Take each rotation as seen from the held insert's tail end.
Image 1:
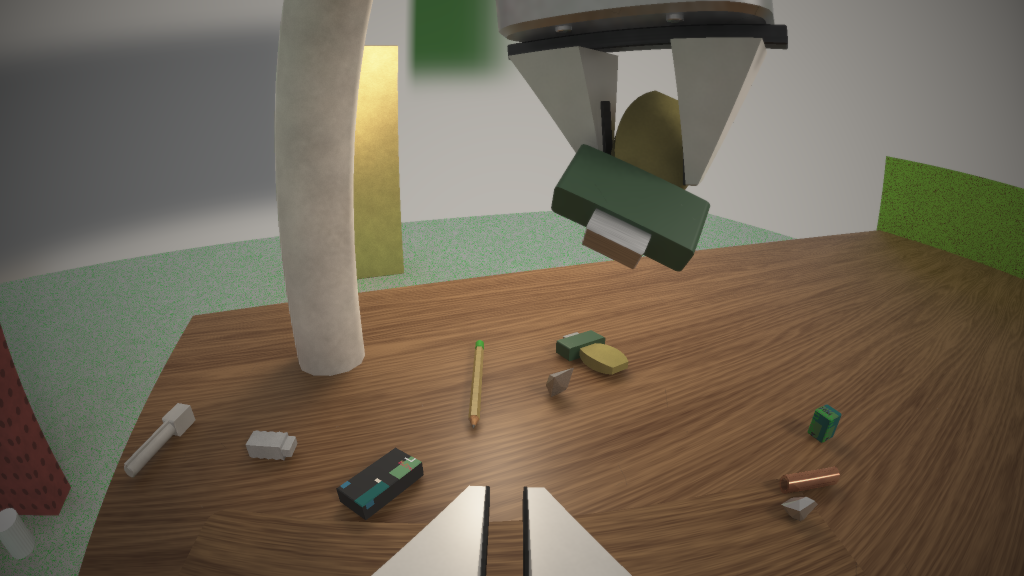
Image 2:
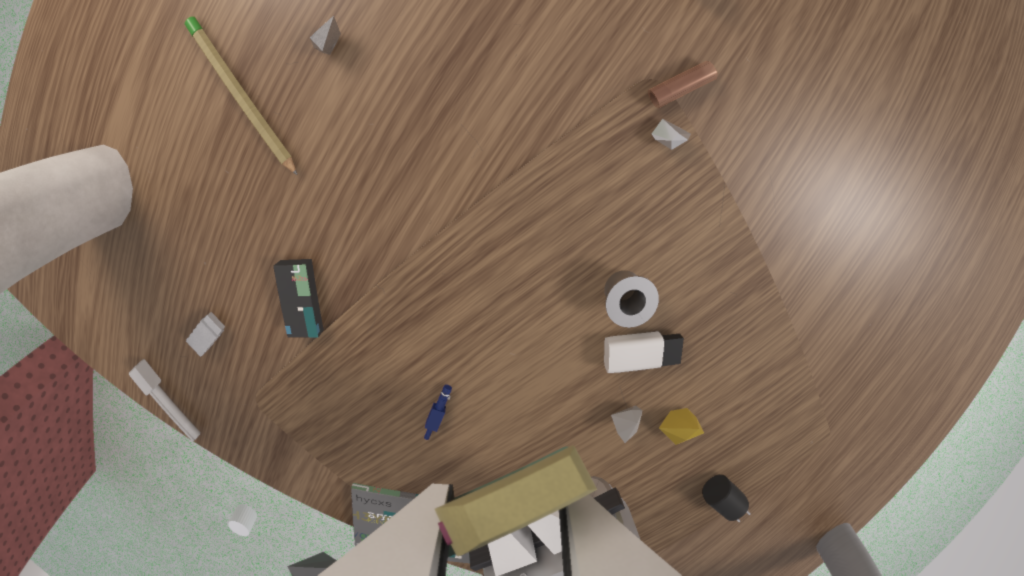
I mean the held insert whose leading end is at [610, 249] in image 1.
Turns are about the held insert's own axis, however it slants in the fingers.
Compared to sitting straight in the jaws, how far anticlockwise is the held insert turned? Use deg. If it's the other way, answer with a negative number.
27

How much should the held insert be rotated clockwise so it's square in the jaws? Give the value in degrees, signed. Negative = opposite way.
27
